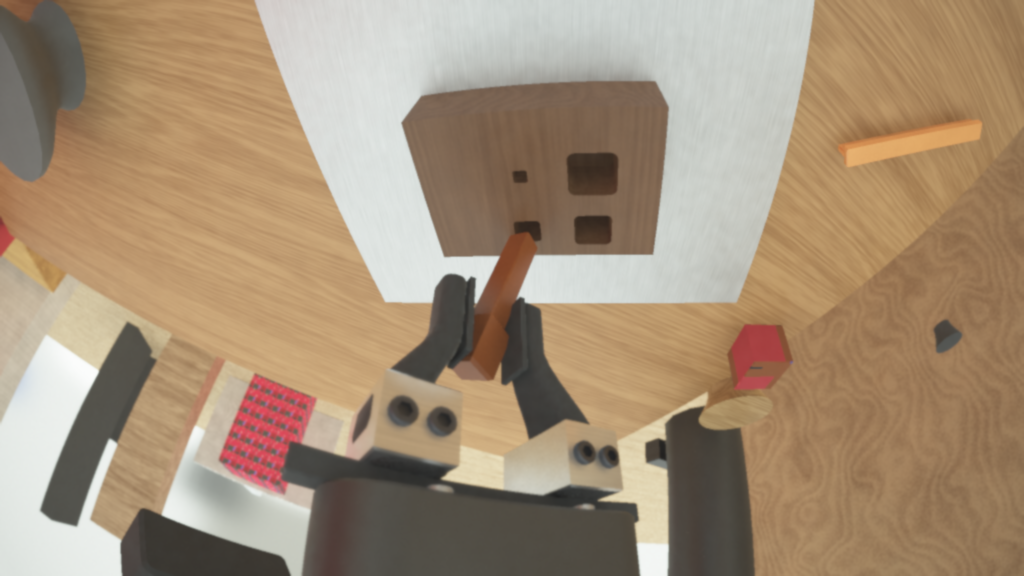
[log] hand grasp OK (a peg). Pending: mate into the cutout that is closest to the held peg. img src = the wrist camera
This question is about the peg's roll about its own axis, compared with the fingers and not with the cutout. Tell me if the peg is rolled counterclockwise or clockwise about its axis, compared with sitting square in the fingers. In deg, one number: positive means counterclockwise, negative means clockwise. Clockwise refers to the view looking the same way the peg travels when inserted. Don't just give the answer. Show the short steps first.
Across its leading end, its midline runs from (518, 233) to (528, 251)
Square in the fingers, that would run from (514, 235) to (532, 249)
So it's rolled about 27° clockwise
Answer: -27
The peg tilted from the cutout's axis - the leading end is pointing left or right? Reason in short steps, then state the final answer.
Leading end at (523, 242)
50 mm back along its center line: (470, 360)
If it were straight, that would be at (506, 364)
The difference has a component of 36.3 px left
At about 3.57 px/mm, that's 36.3 / 3.57 = 10.2 mm
Its back end leans asin(10.2 / 50) = 12° that way, so its leading end points right
Answer: Right
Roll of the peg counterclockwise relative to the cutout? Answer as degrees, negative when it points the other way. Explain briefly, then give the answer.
Across its leading end, its midline runs from (518, 233) to (528, 251)
Matched to the cutout, that would run from (522, 233) to (524, 251)
So it's rolled about 21° counterclockwise
Answer: +21
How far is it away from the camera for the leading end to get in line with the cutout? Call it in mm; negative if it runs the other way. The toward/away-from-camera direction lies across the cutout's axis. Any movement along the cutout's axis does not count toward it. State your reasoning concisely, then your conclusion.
Leading end at (523, 242), cutout at (527, 231)
Gap along the axis ≈ 1.7 mm
Pushed straight in, it lands at (523, 239)
Its miss has a component of 8.4 px farther from the camera
Scale that way ≈ 2.12 px/mm
Offset = 8.4 / 2.12 = 4.0 mm
Answer: -4.0
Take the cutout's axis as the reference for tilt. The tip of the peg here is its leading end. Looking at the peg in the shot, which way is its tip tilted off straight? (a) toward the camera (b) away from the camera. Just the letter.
a
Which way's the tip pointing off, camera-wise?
Toward the camera.
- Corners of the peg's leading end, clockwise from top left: (508, 235), (528, 231), (538, 249), (518, 252)
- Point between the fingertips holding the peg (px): (489, 297)
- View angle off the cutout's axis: 41°
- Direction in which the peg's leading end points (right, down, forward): [0.32, -0.73, 0.61]
